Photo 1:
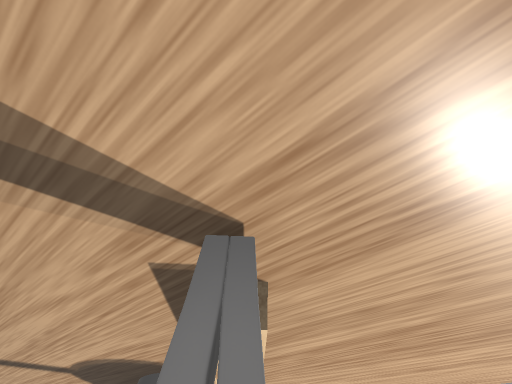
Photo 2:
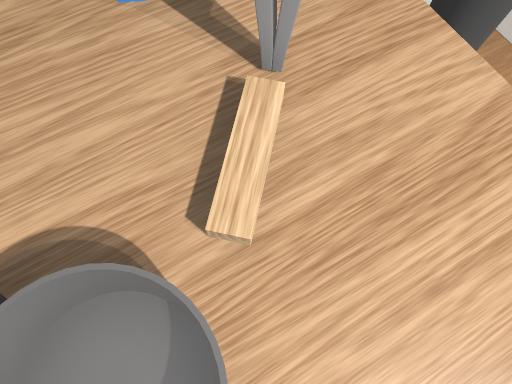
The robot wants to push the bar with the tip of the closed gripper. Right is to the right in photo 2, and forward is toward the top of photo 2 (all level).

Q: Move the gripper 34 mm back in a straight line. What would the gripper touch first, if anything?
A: The bar
